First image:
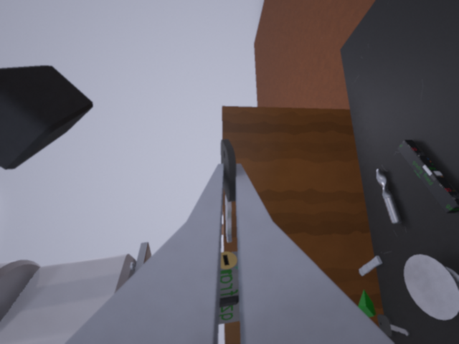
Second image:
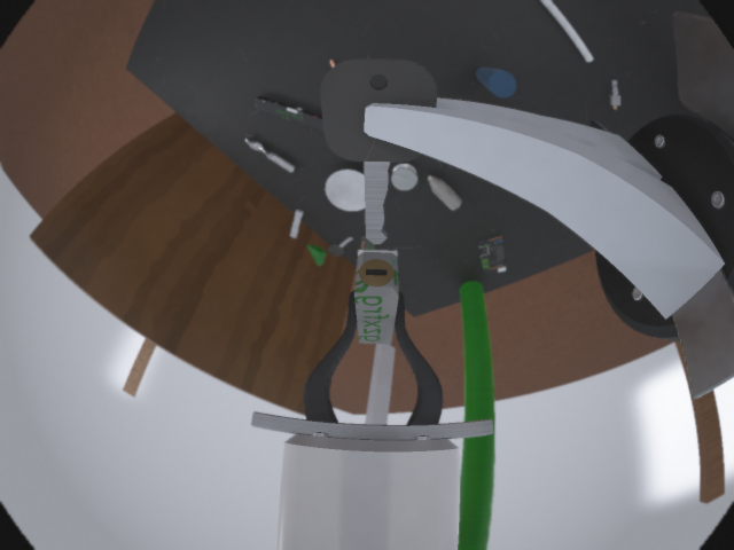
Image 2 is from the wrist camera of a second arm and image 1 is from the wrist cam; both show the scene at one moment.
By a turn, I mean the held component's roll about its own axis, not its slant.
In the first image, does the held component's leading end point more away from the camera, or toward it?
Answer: away
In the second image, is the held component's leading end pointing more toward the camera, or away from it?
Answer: away
